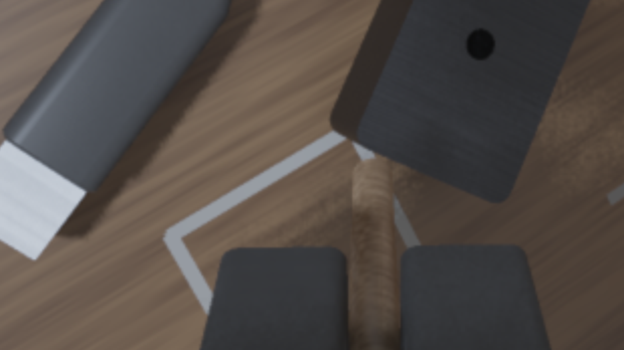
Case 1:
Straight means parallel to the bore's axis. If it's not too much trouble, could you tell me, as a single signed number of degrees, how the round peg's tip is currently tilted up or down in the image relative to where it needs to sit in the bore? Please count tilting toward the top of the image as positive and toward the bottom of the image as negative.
+26°

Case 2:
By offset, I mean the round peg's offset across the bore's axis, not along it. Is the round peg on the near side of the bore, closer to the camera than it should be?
Yes

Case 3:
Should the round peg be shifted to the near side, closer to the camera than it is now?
No

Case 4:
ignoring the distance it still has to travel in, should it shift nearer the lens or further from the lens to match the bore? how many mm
further from the lens, 25.6 mm

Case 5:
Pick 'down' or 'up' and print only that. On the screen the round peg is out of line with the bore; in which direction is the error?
down

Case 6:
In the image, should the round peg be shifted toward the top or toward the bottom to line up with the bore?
Toward the top

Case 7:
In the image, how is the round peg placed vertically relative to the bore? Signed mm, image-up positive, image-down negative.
-20.5 mm

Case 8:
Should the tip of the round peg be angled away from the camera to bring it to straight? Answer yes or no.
no

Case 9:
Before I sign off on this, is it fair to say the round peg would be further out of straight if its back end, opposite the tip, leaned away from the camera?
No

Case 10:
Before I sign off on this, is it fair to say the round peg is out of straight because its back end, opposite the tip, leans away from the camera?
No
